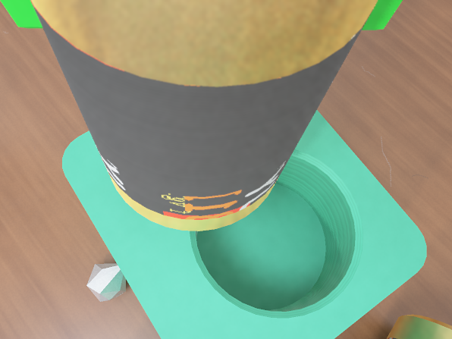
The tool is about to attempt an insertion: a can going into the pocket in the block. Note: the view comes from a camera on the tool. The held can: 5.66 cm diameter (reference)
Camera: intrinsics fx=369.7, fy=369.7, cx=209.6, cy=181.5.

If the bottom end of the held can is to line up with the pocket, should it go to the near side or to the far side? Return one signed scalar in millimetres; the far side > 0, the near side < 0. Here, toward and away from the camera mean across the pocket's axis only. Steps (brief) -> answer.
Bottom at [194, 149], pocket at [276, 225]
Gap along the axis ≈ 16.7 mm
Pushed straight in, it lands at [195, 167]
Its miss has a component of 33.4 px to the far side
Scale that way ≈ 2.63 px/mm
Offset = 33.4 / 2.63 = 12.7 mm
So: -12.7
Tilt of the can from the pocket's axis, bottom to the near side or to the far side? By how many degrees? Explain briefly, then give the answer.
If it were straight, the can would be seen about 24° from end-on
It's seen about 29° from end-on
Its rear end leans 29 - 24 = 5° to the far side, so its bottom points to the near side
So: near side, 5°
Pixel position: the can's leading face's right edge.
[271, 172]
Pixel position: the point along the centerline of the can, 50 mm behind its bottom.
[200, 32]
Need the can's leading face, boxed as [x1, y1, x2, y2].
[113, 85, 273, 226]
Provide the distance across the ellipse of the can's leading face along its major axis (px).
160 px
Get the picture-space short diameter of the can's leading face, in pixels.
141 px
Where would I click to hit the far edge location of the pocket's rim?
[293, 154]
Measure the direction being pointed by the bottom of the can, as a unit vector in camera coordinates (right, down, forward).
[-0.06, 0.40, 0.91]
